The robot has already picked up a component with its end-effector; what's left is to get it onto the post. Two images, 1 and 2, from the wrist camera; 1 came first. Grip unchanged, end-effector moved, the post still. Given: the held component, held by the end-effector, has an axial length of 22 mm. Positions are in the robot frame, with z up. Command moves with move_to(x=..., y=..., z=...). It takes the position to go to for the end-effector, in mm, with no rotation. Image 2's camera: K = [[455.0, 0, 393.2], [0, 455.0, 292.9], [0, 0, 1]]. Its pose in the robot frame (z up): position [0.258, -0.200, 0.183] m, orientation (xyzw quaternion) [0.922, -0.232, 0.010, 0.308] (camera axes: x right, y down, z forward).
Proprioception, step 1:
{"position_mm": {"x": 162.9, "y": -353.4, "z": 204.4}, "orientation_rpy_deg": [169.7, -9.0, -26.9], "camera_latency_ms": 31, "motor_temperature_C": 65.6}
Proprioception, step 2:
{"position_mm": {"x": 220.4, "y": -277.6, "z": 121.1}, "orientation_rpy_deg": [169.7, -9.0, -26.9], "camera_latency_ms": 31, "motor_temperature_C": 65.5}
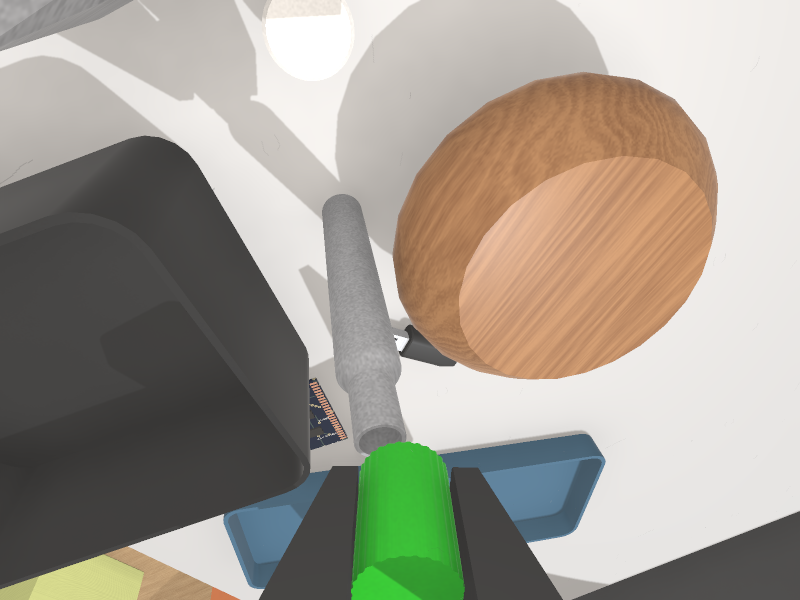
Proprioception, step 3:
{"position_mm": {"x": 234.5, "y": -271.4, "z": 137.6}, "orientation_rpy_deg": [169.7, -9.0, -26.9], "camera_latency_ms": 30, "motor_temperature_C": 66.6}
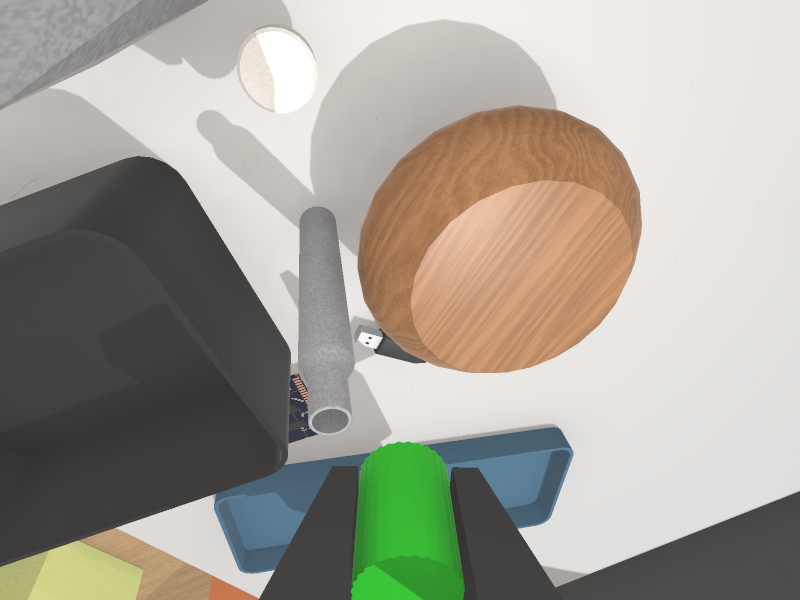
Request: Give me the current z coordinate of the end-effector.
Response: 137.6
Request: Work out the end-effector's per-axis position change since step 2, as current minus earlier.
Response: {"x": 14.1, "y": 6.2, "z": 16.5}
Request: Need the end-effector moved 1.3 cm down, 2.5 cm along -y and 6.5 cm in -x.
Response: move_to(x=169.5, y=-296.4, z=124.6)
